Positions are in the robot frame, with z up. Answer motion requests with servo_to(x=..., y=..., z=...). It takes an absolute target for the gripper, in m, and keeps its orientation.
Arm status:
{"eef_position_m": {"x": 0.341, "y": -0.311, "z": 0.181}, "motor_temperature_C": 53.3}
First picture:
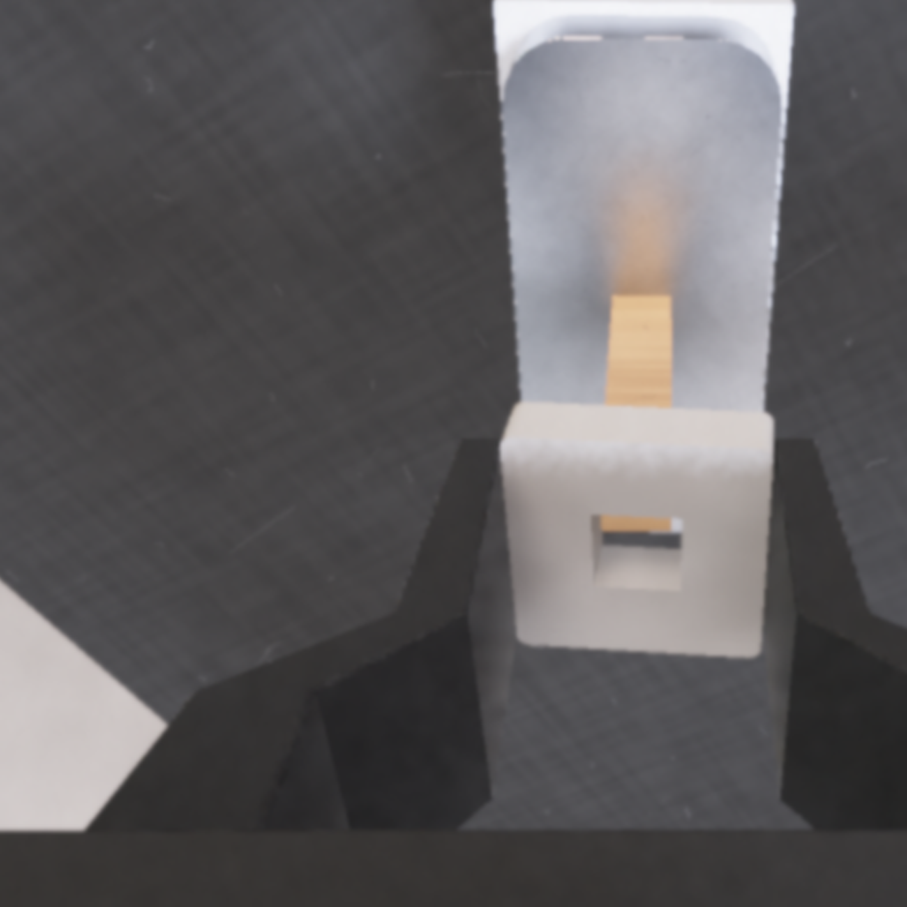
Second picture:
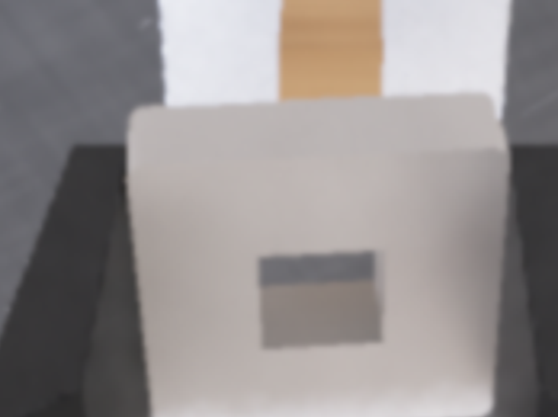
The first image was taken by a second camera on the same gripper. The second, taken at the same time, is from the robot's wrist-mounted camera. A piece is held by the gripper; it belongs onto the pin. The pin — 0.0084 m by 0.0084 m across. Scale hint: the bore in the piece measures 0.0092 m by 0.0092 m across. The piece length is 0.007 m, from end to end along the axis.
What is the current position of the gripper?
{"x": 0.341, "y": -0.311, "z": 0.181}
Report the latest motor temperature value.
53.3 C
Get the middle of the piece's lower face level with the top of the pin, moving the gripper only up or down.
servo_to(x=0.341, y=-0.311, z=0.171)
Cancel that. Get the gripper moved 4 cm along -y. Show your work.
Now at {"x": 0.341, "y": -0.311, "z": 0.181}
Move by {"x": 0.000, "y": -0.040, "z": 0.000}
x: 0.341 + 0.000 = 0.341
y: -0.311 - 0.040 = -0.351
z: 0.181 + 0.000 = 0.181
Answer: servo_to(x=0.341, y=-0.351, z=0.181)
